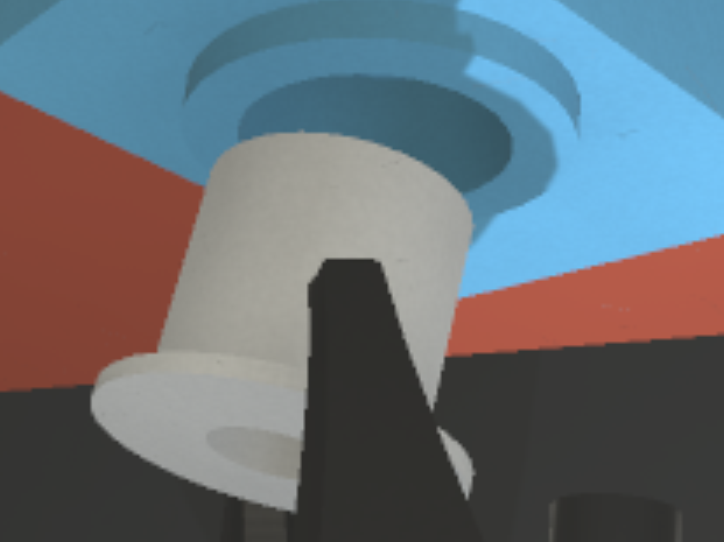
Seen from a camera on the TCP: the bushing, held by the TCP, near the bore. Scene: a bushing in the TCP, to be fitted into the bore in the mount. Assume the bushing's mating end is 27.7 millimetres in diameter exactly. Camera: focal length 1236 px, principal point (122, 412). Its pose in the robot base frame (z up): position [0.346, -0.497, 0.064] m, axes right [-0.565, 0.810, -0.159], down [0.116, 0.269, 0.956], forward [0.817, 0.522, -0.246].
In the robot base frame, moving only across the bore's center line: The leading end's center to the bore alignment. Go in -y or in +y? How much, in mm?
+y, 2.4 mm
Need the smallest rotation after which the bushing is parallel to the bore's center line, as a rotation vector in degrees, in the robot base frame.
[-8, -1, 0]
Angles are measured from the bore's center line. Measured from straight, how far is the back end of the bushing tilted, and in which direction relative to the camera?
5°, toward the camera
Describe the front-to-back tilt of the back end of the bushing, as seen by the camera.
Leaning toward the camera
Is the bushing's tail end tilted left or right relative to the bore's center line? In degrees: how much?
left, 6°
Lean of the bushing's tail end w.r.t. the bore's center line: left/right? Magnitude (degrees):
left, 6°
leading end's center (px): (338, 209)
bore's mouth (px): (371, 146)
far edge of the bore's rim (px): (363, 203)
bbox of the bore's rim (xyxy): [238, 74, 512, 204]
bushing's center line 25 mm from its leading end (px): (280, 428)
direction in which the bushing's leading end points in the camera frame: [0.28, -0.91, 0.30]
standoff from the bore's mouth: 7.9 mm
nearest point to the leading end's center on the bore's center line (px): (363, 214)
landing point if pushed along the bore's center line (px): (346, 141)
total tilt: 8°
